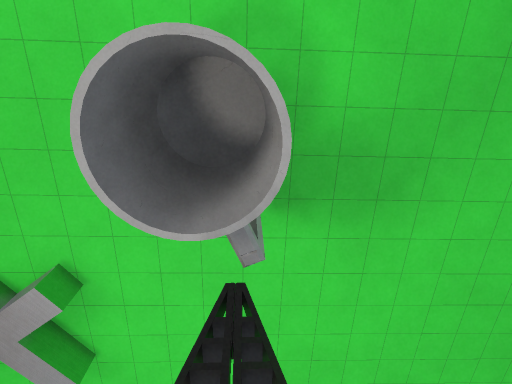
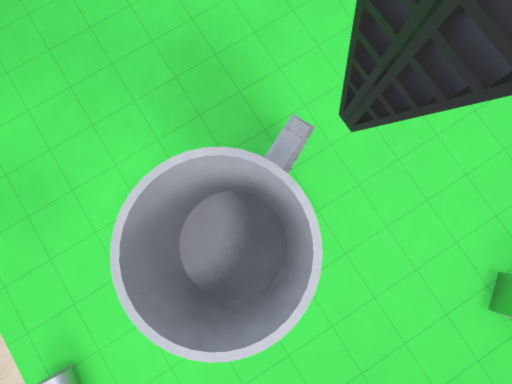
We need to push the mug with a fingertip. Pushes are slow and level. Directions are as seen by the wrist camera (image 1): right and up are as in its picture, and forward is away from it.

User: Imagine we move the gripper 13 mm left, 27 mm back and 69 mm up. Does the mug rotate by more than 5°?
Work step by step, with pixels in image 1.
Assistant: The push goes from (235, 290) to (202, 162).
In image 1, it goes mostly up.
The center of mass is at (208, 133). Projected to the push's height, it's at (199, 147).
The push's line passes through the center of mass.
Pushing up, through the center of mass, slides it with almost no turn.
Answer: No.

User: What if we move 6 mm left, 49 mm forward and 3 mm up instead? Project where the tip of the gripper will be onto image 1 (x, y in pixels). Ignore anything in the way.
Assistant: (231, 263)

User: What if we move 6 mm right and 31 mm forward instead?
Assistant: (248, 274)

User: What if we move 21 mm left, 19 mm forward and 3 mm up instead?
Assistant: (203, 275)

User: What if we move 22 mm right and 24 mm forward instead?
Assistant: (272, 277)
